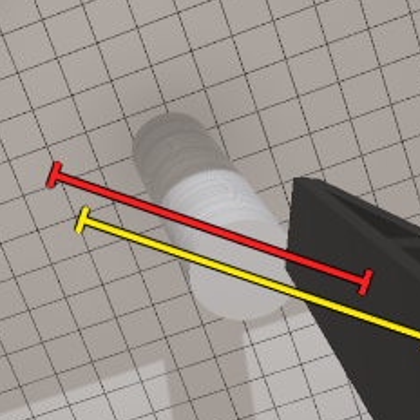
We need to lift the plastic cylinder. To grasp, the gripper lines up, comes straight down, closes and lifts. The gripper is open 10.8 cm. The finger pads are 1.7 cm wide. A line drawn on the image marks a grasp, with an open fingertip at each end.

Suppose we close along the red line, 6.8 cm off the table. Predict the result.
It's held firmly, and lifts cleanly.
